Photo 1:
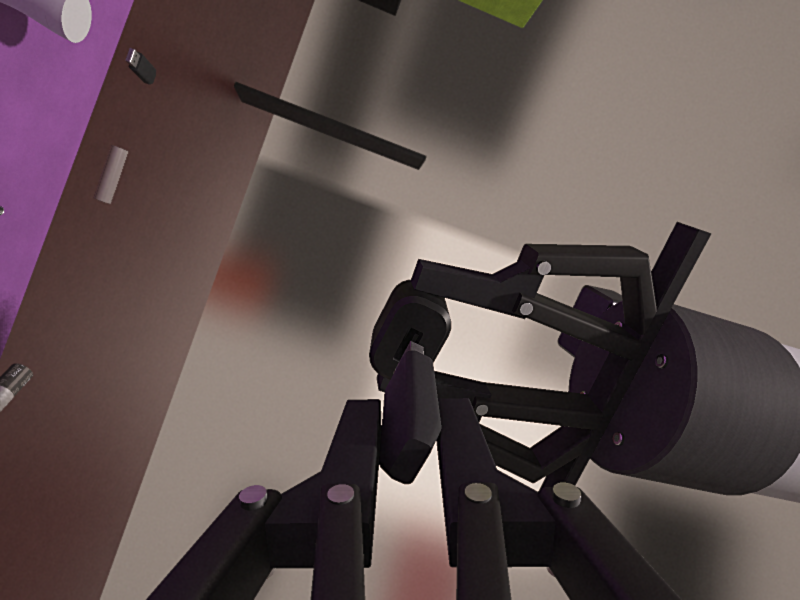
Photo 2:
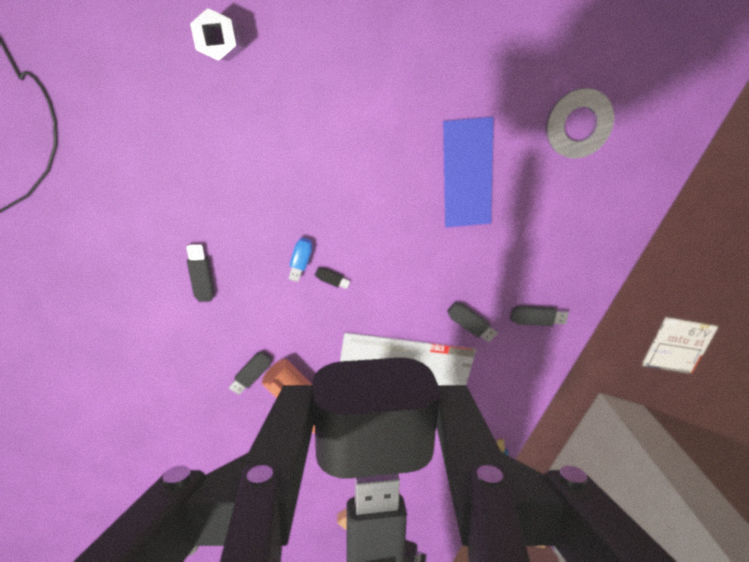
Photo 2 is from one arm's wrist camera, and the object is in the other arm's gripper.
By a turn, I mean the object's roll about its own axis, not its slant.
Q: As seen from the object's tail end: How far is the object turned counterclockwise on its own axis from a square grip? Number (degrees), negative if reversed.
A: -27
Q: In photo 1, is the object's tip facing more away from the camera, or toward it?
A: Away
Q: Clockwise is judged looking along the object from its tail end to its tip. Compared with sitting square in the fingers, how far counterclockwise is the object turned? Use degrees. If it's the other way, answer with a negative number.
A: -27
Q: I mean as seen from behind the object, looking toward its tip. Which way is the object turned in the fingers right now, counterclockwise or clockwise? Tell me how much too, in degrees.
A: Clockwise, 27°
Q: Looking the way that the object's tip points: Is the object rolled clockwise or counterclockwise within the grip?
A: Clockwise
